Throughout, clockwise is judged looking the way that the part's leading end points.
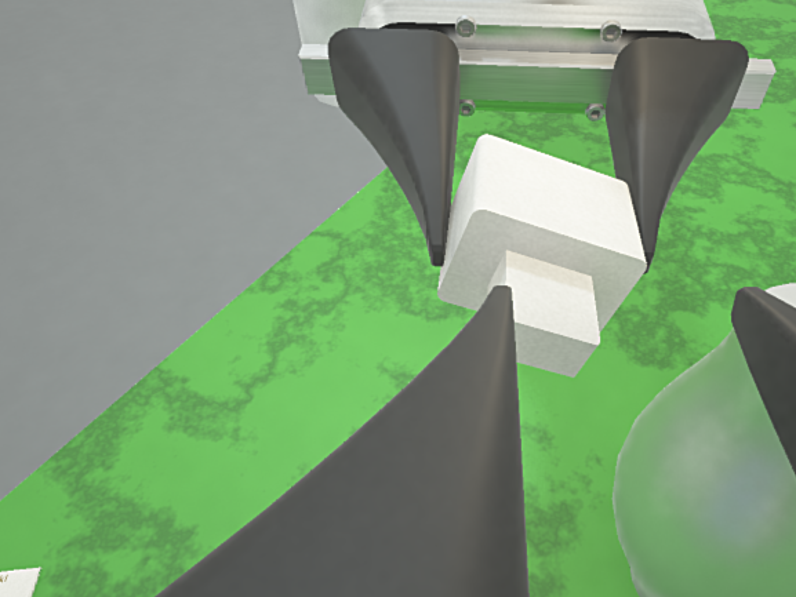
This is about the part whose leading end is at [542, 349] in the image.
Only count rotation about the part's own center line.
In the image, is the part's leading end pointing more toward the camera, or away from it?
toward
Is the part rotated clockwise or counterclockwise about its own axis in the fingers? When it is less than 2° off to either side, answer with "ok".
counterclockwise
